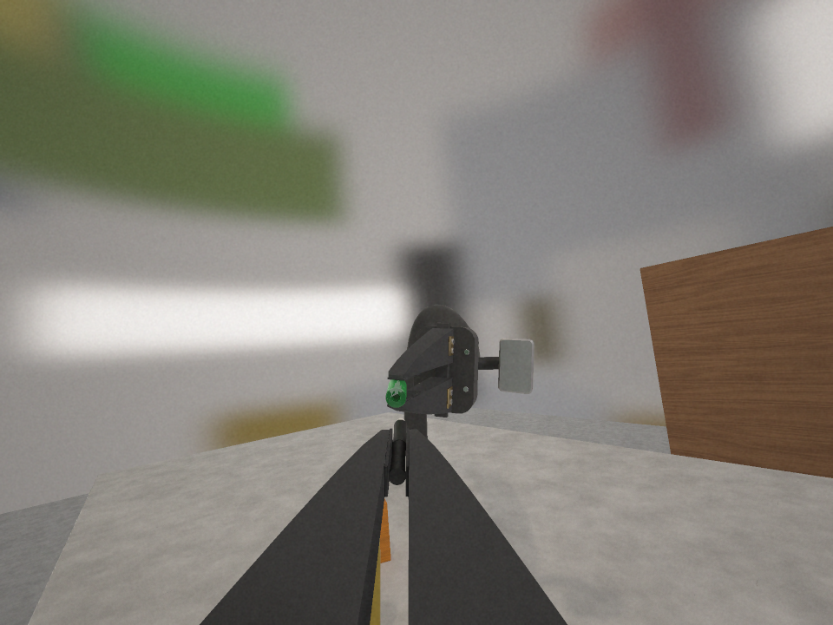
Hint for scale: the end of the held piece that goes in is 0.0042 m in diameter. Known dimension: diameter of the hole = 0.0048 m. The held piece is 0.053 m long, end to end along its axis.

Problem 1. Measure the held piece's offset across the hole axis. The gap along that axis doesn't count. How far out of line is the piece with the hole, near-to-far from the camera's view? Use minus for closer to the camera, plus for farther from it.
+8.2 mm
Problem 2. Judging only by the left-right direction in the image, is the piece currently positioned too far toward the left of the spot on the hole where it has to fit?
No
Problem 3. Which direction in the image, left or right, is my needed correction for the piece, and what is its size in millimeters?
Left, 4.0 mm
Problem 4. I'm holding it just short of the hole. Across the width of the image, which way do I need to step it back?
To the left.
